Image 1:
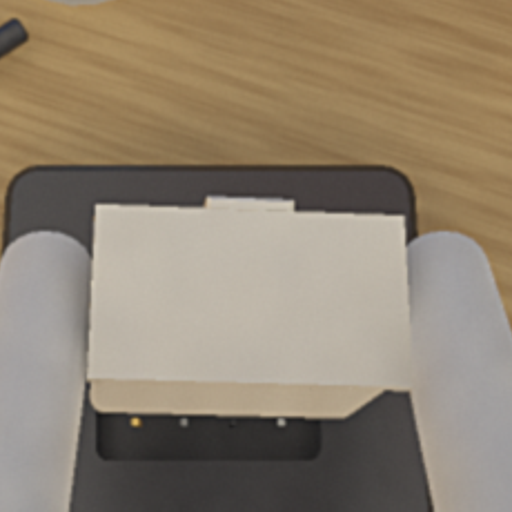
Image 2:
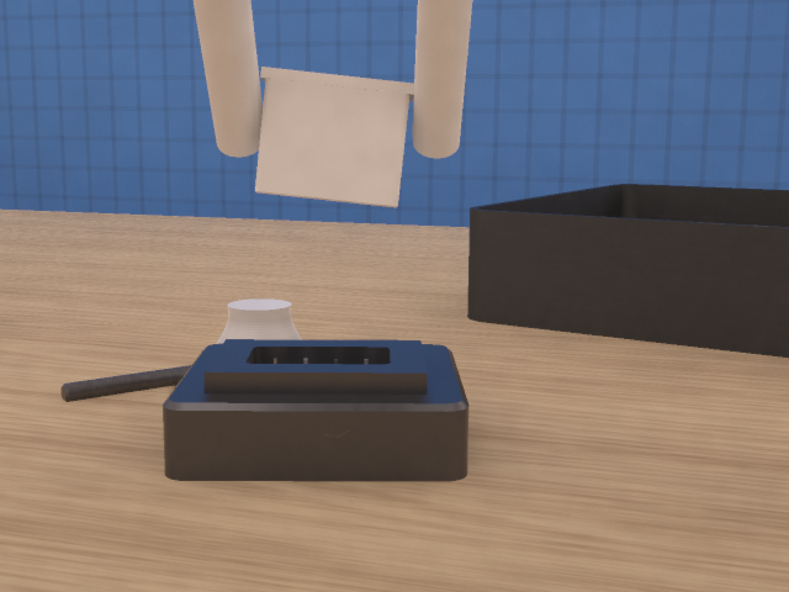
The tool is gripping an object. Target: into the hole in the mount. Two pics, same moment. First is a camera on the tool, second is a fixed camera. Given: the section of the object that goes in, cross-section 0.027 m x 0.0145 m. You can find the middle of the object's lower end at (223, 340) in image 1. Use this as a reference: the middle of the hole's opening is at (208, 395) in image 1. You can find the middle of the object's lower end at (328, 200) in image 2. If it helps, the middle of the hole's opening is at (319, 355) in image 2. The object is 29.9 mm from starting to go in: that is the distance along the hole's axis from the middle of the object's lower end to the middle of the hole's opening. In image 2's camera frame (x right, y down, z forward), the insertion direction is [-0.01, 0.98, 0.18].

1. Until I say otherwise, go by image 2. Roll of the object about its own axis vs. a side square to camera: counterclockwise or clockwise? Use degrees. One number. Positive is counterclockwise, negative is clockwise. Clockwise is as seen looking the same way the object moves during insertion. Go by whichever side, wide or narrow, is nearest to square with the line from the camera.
-3
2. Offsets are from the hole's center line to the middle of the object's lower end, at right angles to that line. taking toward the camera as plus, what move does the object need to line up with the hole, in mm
+3.5 mm
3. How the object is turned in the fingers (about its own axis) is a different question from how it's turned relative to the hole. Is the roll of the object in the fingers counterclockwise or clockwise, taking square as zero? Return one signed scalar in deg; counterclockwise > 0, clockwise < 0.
-1
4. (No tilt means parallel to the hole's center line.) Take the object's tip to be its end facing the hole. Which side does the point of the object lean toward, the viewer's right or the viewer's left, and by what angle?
The viewer's left, 6°
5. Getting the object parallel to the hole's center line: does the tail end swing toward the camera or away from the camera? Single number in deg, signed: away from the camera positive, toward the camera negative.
-4
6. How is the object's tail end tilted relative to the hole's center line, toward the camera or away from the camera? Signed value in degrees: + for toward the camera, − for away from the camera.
-4
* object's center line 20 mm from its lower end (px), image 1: (247, 301)
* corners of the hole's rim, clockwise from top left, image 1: (98, 331), (318, 331), (322, 461), (94, 461)
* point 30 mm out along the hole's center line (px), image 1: (208, 376)
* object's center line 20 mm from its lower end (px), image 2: (338, 96)
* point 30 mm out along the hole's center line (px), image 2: (319, 201)
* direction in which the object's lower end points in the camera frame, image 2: [-0.11, 0.99, 0.10]
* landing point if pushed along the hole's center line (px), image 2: (328, 351)
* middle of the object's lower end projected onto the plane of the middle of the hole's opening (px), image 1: (220, 364)
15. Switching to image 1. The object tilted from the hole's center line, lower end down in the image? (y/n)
yes
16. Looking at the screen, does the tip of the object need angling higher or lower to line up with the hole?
Higher
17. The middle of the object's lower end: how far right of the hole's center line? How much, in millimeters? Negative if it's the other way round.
1.6
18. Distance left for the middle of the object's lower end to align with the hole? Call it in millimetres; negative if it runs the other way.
1.6
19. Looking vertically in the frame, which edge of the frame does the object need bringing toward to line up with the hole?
The bottom edge
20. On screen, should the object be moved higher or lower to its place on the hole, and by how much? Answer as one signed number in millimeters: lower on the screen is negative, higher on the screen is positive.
-3.5 mm
